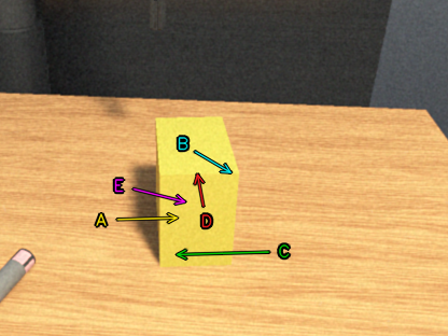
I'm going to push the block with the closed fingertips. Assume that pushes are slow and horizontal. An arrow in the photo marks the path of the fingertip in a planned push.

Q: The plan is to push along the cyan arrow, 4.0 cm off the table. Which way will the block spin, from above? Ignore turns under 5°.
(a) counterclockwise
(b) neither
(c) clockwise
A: c
